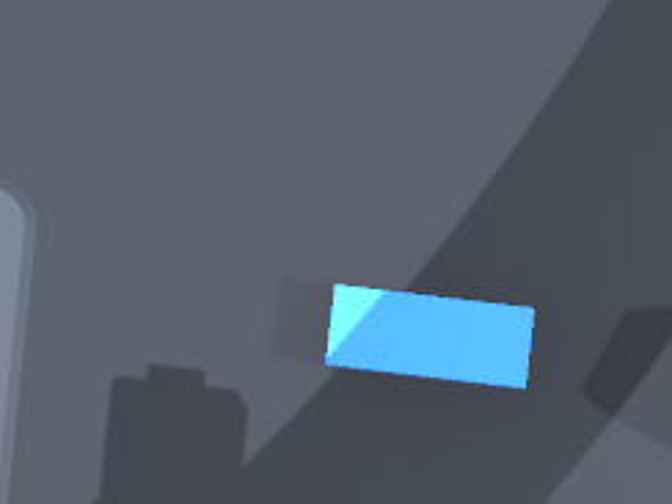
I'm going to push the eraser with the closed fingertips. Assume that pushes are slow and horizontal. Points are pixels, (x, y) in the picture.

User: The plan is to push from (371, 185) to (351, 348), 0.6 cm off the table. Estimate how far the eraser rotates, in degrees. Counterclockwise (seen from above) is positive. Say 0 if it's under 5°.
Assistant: 33

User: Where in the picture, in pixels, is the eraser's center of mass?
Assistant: (429, 337)

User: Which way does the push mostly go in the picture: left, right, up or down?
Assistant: down
